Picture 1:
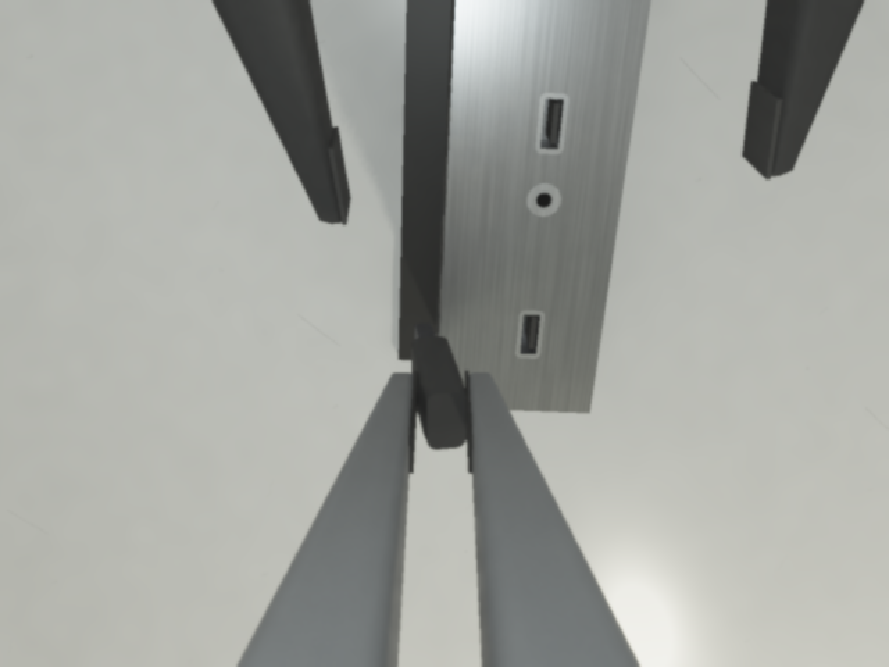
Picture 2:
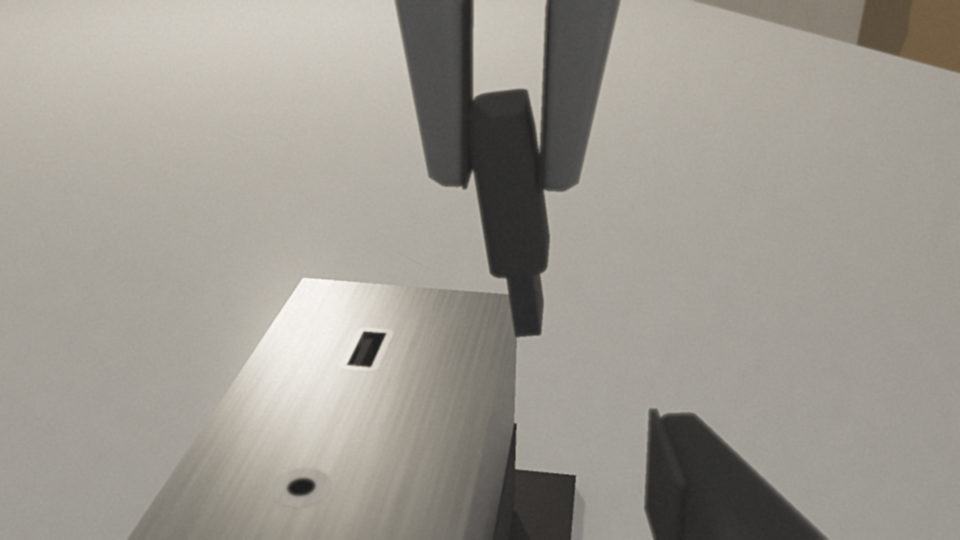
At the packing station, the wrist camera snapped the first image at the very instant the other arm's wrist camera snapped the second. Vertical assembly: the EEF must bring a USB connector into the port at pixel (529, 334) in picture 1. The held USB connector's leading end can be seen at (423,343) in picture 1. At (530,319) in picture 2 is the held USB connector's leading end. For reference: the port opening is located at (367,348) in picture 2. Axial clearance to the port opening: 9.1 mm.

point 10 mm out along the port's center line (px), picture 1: (533,350)
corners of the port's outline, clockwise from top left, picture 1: (523,314), (540,314), (536,354), (519,353)
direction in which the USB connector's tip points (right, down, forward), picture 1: [-0.16, -0.43, 0.89]
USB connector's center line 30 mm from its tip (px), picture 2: (506,155)
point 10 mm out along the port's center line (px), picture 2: (364,300)
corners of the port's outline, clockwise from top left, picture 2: (363,330), (387,332), (371,368), (345,366)
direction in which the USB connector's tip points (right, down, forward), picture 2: [0.15, 0.89, 0.43]
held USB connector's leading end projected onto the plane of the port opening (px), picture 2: (528,364)
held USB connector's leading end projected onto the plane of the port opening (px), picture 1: (424,328)
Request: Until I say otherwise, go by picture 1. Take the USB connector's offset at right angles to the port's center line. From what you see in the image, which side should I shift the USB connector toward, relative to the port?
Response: The right
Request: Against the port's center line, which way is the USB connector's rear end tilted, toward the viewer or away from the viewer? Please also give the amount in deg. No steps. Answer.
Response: away, 2°
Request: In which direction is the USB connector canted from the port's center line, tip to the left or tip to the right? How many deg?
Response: left, 9°
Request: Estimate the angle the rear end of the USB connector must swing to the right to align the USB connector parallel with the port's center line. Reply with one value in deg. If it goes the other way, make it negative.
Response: -9
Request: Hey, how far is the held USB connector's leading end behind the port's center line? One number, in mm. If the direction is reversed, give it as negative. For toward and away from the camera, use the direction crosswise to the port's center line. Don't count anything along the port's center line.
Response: -5
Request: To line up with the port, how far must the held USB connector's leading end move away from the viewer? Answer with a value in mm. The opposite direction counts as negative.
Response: 5
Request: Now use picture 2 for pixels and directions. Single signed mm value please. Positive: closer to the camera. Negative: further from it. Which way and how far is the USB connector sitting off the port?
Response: 6
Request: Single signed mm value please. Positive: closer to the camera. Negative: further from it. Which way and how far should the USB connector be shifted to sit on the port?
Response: -6
